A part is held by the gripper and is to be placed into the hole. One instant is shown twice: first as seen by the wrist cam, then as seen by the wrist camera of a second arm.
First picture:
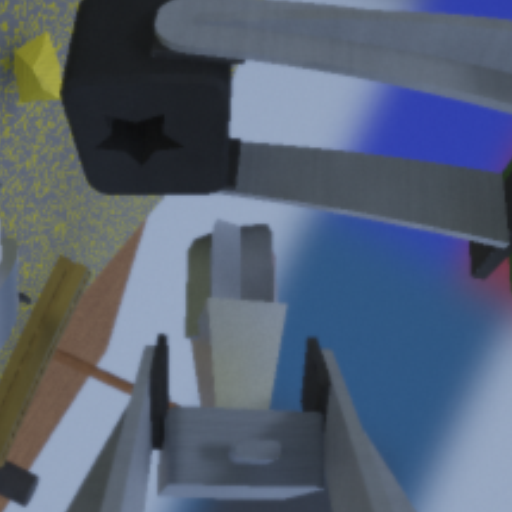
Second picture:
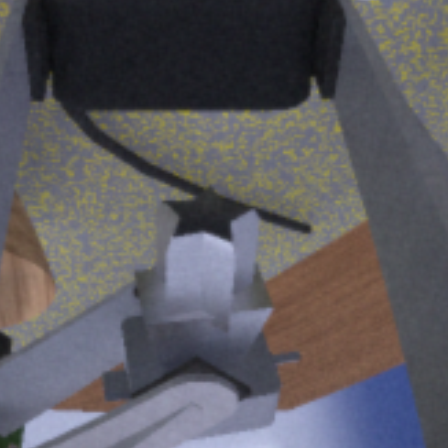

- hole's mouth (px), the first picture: (137, 138)
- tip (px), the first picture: (235, 236)
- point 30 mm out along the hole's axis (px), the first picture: (127, 255)
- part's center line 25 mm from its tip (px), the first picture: (234, 342)
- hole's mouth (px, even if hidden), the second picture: (164, 59)
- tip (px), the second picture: (206, 214)
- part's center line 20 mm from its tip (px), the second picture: (202, 287)
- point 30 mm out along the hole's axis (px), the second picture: (163, 179)
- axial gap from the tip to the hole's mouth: 21 mm
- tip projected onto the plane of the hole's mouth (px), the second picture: (210, 120)
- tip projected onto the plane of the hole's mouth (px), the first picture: (235, 158)

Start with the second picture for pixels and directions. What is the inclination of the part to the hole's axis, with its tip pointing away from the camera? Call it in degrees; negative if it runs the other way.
0

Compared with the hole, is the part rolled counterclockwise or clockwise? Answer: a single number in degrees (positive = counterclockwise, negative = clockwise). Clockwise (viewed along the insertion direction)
-9

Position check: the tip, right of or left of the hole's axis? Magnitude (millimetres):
9 mm right

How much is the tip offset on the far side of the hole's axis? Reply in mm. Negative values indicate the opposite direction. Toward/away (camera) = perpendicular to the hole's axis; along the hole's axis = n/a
-22

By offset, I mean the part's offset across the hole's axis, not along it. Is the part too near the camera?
Yes

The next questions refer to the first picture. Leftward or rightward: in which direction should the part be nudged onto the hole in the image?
Leftward

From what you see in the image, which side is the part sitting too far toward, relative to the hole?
The right
